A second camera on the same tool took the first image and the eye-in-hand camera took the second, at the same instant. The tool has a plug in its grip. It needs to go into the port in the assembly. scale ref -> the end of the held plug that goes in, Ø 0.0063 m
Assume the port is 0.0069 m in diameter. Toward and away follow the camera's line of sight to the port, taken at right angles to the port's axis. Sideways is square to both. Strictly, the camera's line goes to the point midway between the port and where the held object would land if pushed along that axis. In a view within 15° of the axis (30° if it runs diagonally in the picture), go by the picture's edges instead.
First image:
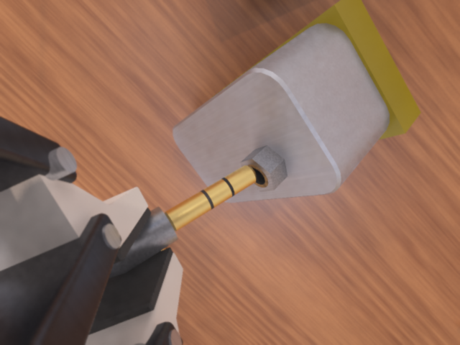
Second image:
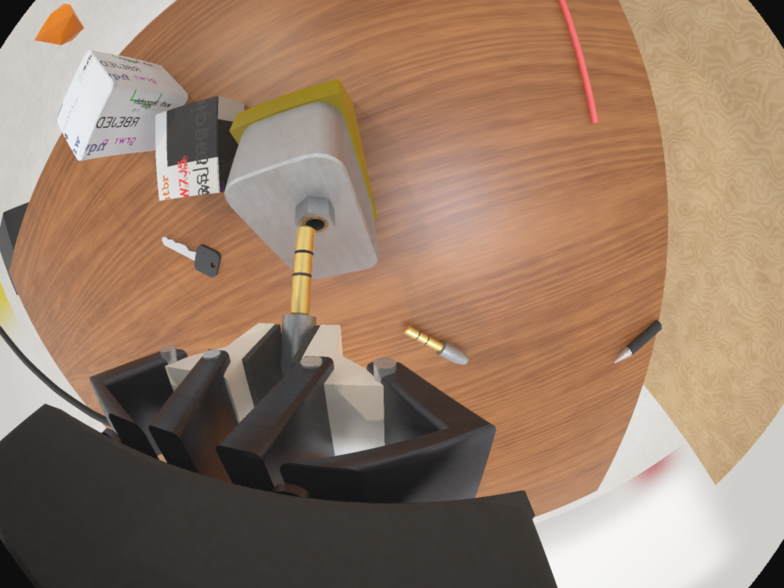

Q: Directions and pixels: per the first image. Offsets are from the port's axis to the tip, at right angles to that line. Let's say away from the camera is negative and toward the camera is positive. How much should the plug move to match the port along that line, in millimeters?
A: -2 mm
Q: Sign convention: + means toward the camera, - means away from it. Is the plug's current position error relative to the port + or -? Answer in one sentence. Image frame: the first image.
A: The error is +.
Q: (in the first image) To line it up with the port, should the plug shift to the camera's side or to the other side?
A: the other side
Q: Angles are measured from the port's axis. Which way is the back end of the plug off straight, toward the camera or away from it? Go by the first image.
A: Away from the camera, by 6°.
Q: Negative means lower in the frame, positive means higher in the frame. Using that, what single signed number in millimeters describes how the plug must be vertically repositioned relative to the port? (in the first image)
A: -2 mm
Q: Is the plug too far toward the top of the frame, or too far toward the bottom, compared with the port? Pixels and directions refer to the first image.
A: Too far toward the top
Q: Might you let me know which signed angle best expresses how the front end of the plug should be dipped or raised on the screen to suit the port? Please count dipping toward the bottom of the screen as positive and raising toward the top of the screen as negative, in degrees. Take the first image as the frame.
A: -11°
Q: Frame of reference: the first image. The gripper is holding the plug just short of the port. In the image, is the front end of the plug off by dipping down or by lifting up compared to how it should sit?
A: down
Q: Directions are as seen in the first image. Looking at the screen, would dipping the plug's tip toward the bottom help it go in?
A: No
